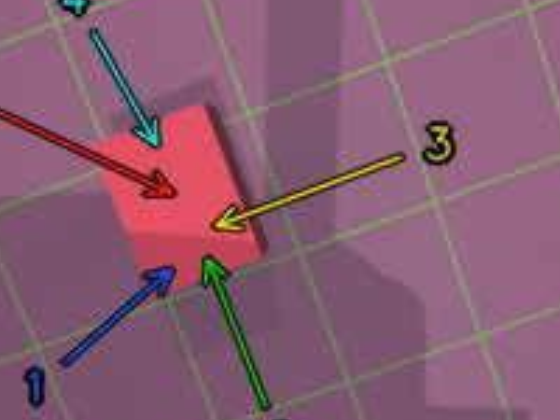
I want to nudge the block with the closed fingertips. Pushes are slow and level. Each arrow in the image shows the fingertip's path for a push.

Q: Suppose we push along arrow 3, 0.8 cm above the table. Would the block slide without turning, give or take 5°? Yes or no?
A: No

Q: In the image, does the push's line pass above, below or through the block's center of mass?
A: Below it

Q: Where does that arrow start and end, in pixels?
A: From (401, 157) to (216, 225)
